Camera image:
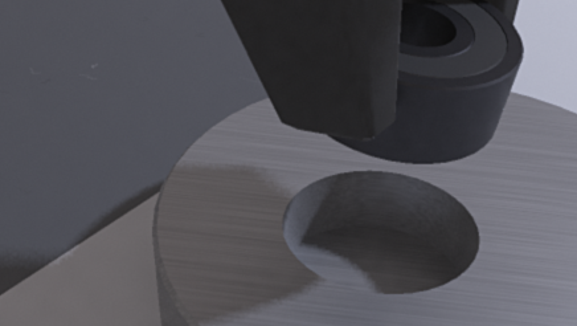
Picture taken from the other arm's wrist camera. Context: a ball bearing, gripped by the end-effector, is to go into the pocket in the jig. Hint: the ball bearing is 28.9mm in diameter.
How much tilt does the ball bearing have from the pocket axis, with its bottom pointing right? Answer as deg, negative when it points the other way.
-6
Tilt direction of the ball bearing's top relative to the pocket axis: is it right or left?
right
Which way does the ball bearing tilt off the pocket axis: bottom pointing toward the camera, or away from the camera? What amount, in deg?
away, 4 degrees
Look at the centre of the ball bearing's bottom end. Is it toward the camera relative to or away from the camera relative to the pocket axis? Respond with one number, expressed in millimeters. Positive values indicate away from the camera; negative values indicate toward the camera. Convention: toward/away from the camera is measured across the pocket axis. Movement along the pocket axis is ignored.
5.6
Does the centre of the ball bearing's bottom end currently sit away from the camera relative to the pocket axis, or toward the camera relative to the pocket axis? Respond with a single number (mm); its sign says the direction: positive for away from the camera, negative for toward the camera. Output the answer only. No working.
5.6
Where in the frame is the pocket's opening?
(380, 226)
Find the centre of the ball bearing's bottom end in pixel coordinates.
(395, 98)
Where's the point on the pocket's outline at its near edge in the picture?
(371, 292)
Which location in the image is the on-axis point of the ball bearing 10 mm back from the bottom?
(412, 33)
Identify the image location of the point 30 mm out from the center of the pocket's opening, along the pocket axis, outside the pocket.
(407, 37)
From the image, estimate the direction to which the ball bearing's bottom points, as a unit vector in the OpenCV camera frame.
[-0.14, 0.68, 0.72]
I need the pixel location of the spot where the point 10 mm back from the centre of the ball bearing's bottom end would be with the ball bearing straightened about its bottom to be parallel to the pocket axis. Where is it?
(405, 30)
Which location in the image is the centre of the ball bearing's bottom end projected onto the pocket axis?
(395, 119)
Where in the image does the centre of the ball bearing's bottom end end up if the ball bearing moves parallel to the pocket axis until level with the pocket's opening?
(381, 204)
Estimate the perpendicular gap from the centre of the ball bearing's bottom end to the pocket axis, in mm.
5.6 mm
